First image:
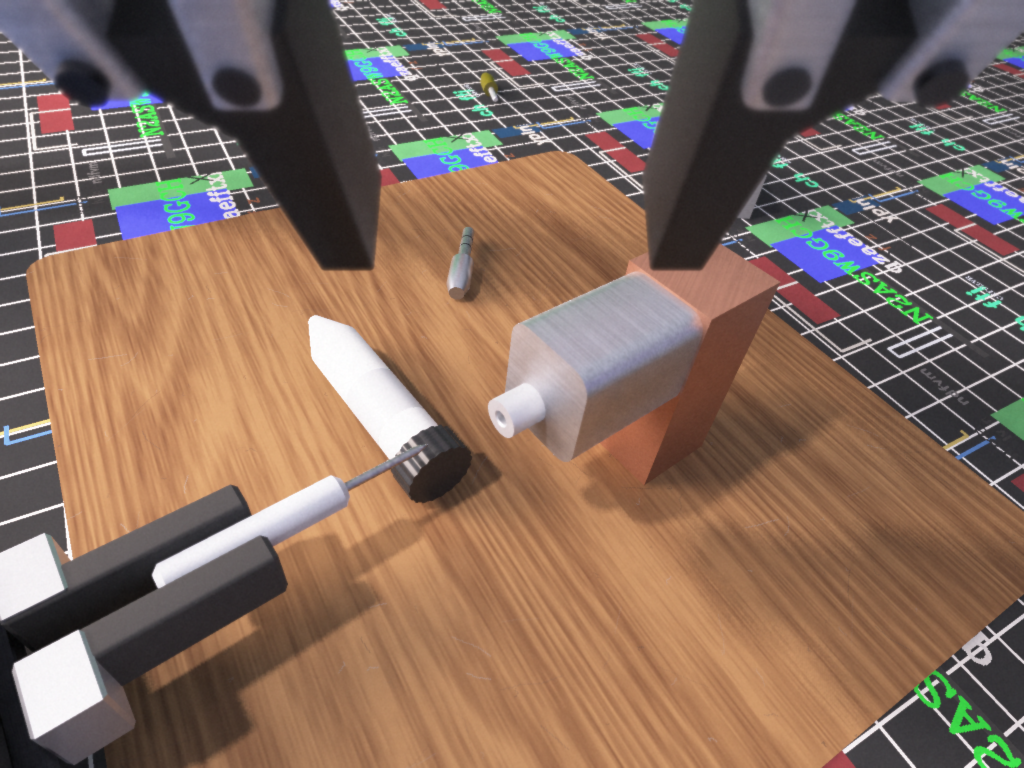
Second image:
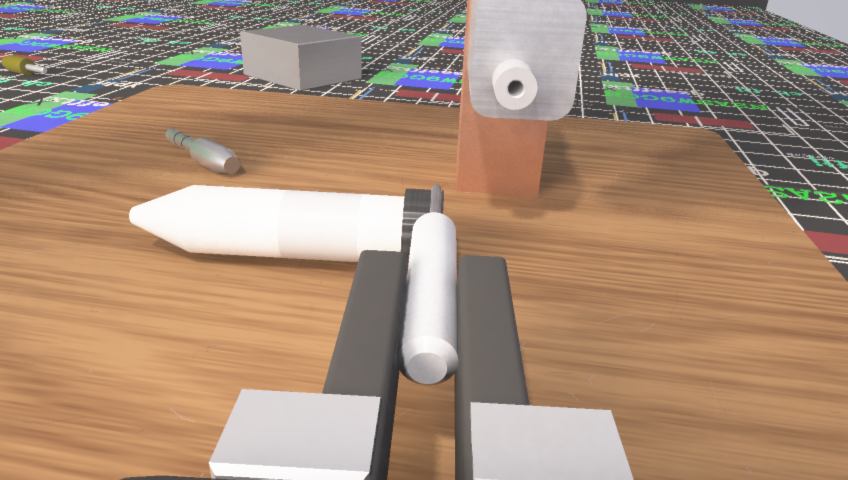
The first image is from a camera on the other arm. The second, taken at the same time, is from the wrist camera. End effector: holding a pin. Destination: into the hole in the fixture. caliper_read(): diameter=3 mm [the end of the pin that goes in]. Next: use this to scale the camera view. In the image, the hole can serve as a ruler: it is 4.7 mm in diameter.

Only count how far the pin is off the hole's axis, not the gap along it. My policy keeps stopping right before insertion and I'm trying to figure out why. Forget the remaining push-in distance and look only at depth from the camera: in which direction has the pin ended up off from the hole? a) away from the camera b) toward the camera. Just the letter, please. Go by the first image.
a
